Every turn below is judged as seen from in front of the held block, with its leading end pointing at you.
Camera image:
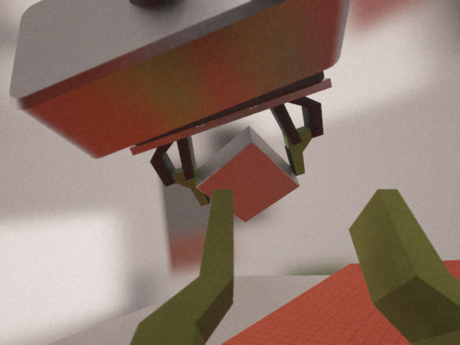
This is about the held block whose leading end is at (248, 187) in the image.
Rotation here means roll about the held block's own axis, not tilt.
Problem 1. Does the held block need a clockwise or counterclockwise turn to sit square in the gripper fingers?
Clockwise
